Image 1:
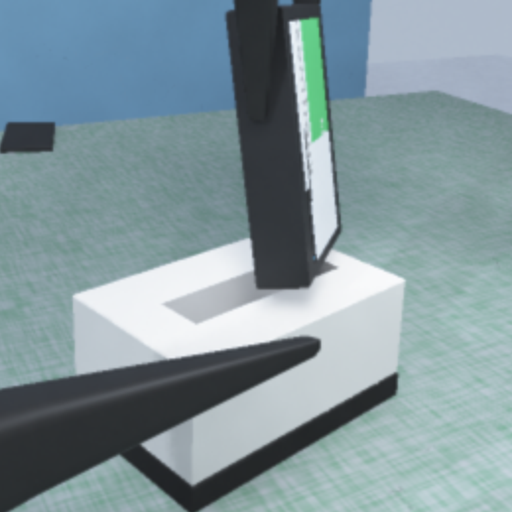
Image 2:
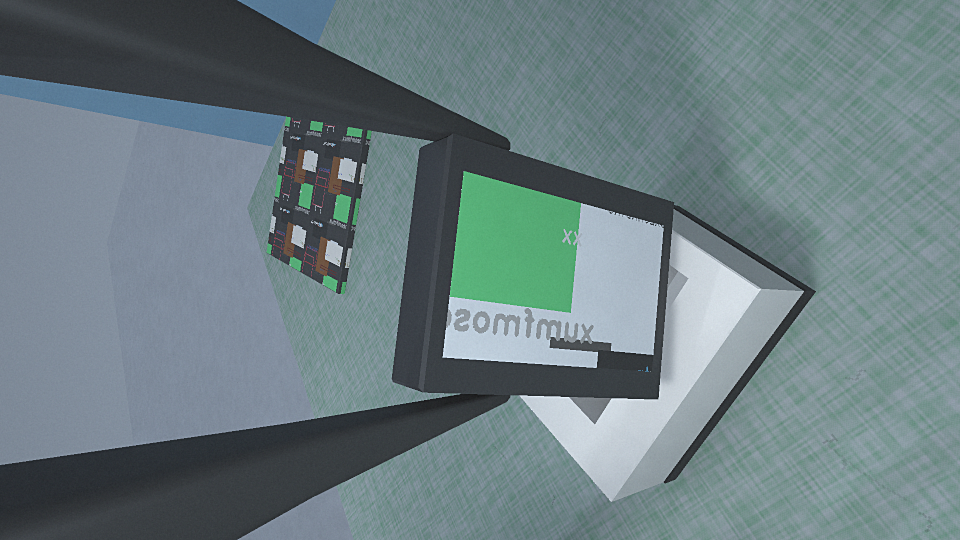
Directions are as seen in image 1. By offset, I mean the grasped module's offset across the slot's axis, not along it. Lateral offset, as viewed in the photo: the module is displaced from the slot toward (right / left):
Right
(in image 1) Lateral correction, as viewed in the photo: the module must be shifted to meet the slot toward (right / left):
Left
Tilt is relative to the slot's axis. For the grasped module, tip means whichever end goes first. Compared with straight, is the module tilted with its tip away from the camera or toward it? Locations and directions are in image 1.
It's tilted with its tip toward the camera.
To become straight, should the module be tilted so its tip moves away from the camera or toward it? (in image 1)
It should be tilted so its tip moves away from the camera.
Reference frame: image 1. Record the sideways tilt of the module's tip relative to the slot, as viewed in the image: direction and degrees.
Right, 8°
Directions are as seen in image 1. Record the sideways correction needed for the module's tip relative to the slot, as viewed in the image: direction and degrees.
Left, 8°
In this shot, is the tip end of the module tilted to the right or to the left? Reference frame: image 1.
It's tilted to the right.
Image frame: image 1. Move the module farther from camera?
No
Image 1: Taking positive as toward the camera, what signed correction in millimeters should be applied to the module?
+11.5 mm
